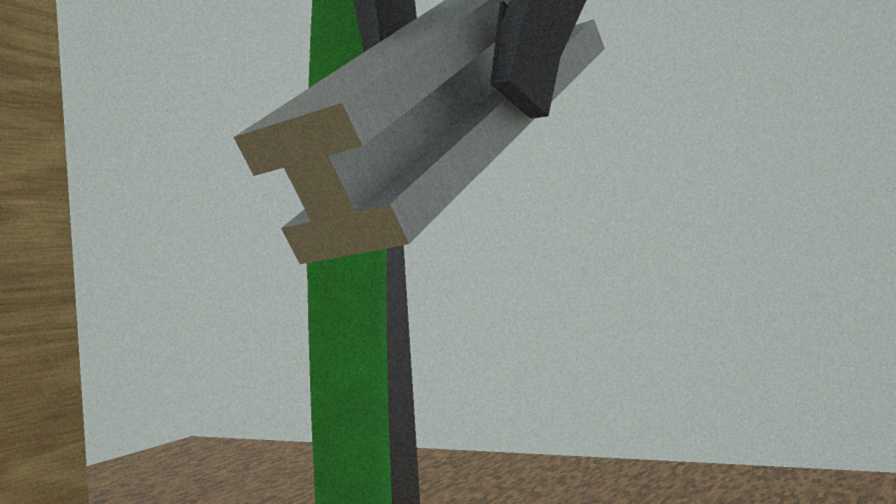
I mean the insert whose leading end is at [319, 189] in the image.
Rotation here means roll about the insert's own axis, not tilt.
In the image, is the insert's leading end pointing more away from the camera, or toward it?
toward

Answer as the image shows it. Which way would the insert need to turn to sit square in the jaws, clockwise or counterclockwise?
clockwise

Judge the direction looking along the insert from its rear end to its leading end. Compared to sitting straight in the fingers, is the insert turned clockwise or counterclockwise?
clockwise

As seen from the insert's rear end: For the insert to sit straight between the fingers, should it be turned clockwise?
no

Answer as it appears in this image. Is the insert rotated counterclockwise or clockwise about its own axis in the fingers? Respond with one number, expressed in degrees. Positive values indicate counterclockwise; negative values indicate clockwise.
6
